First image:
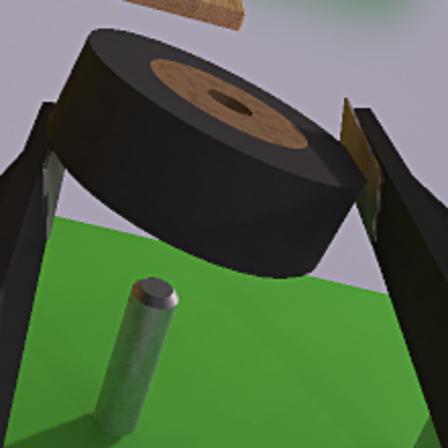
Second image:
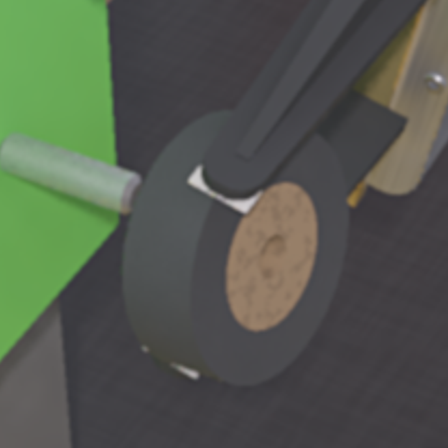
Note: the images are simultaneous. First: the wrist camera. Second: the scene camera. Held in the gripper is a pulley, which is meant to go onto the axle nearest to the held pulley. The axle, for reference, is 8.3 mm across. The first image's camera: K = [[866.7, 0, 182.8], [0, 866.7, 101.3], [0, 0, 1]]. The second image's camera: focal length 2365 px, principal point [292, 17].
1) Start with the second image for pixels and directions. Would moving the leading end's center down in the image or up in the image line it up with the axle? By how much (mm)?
up, 3.0 mm
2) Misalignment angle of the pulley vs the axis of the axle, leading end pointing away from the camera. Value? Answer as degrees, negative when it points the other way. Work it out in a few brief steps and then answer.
If it were straight, the pulley would be seen about 68° from end-on
It's seen about 55° from end-on
Its rear end leans 68 - 55 = 13° toward the camera, so its leading end points away from the camera
Answer: 13
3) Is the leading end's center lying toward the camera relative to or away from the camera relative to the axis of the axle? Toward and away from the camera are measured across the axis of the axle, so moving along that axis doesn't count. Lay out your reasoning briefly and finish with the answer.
The second image: leading end at [203, 236], axle at [136, 196]
The first image: leading end at [182, 189], axle at [157, 287]
Let g be the gap along the axis, d the offset away from the second image's camera, and s the offset downward in the second image
s ≈ 3.0 mm
In the second image it looks 14.9 mm out along the axis: 0.91 g + 0.41 d = 14.9
In the first image it looks 16.6 mm out along the axis: 0.83 g - 0.44 d + 0.34 s = 16.6
Solving: g = 17.5 mm, d = -2.4 mm
Answer: toward
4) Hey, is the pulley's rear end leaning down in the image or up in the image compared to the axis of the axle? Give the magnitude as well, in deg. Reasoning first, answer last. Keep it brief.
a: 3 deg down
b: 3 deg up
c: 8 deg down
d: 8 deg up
Leading end at [203, 236]
10 mm back along its center line: [243, 248]
If it were straight, that would be at [248, 252]
The difference has a component of 2.5 px up in the image
At about 5.21 px/mm, that's 2.5 / 5.21 = 0.5 mm
Its rear end leans asin(0.5 / 10) = 3° that way, so its leading end points down in the image
Answer: b
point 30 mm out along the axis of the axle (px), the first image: [205, 134]
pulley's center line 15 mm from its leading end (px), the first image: [224, 112]
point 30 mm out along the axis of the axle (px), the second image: [269, 243]
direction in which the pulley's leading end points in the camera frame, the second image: [-0.81, -0.18, 0.56]
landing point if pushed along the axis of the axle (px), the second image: [126, 208]
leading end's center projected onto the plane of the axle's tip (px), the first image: [156, 274]
